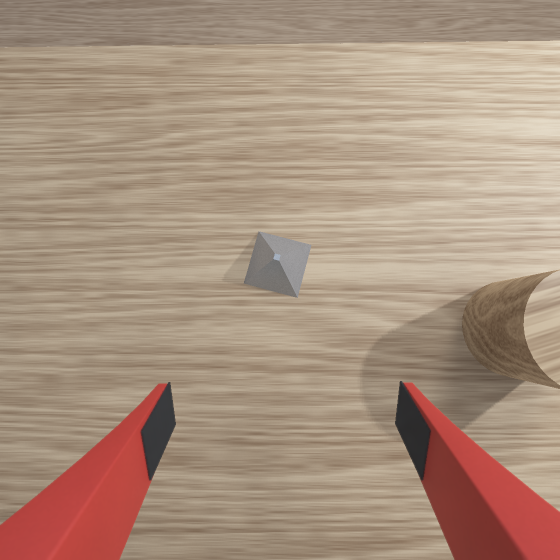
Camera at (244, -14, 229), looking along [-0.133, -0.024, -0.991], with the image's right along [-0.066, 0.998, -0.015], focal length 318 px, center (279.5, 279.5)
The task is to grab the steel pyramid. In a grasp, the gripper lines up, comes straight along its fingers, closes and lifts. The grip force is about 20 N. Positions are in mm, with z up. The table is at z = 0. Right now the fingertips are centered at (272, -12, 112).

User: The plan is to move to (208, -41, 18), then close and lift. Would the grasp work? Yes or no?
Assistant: No

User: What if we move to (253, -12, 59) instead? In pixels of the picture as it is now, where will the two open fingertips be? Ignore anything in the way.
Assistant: (212, 342) and (362, 341)

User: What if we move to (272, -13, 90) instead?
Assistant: (188, 390) and (374, 389)

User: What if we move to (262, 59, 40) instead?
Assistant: (338, 363) and (476, 362)

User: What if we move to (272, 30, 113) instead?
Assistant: (291, 413) and (521, 412)
